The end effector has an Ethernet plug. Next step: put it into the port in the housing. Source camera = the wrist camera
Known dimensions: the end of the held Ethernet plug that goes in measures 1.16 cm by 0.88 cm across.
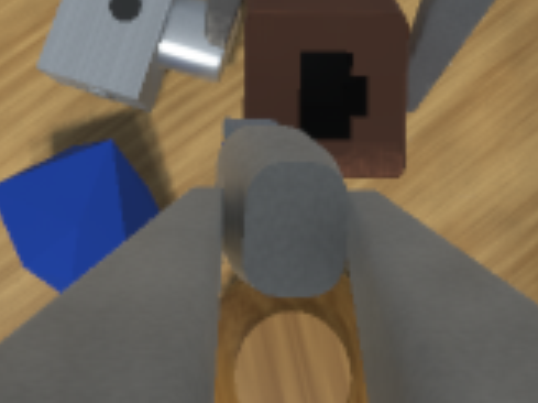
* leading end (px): (245, 164)
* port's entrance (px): (325, 95)
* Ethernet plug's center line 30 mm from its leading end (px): (291, 222)
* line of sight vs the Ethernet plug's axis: 14°
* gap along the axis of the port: 6.4 mm
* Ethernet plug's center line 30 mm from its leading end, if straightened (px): (242, 273)
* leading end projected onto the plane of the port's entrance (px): (245, 146)
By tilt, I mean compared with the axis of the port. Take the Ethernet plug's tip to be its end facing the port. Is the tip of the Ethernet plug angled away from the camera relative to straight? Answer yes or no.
yes
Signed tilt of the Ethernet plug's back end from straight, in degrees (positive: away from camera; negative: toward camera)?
-9°
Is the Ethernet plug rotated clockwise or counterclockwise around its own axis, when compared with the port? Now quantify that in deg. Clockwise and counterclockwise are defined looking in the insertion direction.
clockwise, 4°
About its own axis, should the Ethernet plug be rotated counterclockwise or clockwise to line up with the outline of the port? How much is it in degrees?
counterclockwise, 4°
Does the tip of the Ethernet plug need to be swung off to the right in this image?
Yes.
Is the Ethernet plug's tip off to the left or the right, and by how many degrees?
The left, 10°
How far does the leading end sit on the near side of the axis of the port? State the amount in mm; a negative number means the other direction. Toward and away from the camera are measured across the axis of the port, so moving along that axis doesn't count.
-6.1
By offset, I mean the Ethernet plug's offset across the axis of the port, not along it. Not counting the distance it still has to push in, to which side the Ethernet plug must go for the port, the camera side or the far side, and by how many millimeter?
To the camera side, 6.1 mm.
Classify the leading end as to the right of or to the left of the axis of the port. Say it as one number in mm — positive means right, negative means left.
-11.4
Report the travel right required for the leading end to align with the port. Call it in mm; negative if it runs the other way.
11.4
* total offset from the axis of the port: 12.9 mm
